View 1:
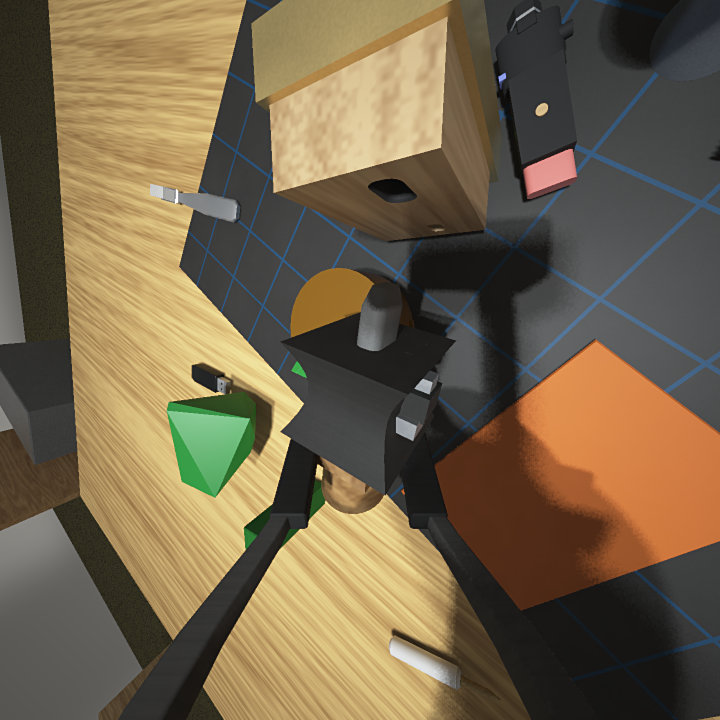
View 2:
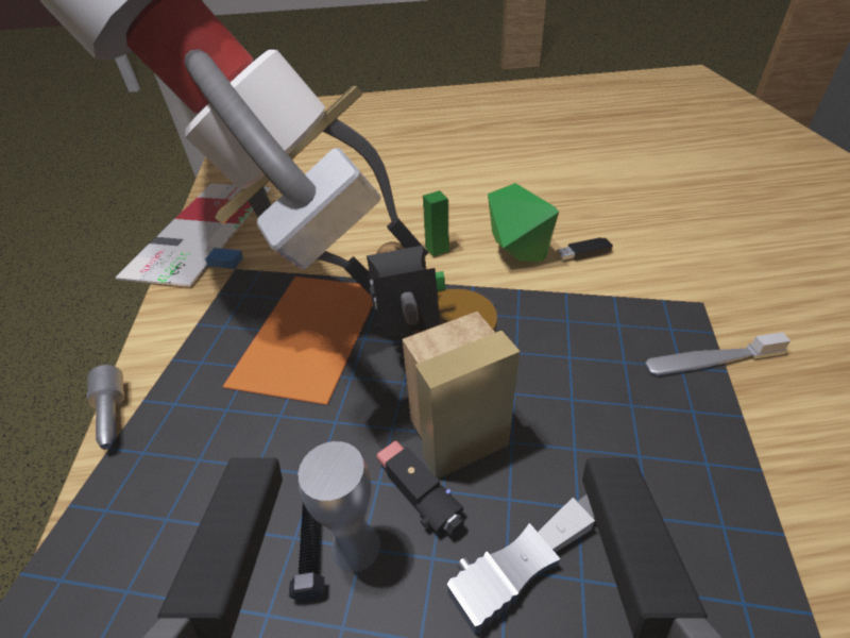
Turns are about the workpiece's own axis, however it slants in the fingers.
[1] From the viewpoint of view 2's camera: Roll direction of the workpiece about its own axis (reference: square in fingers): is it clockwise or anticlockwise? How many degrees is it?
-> Clockwise, 32°
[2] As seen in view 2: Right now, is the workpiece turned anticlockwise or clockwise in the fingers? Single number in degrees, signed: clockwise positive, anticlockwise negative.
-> 32
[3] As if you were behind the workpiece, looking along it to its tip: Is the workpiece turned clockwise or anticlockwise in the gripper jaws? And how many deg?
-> Anticlockwise, 32°
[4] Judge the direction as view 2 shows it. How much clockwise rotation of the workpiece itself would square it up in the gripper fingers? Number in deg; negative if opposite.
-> -32
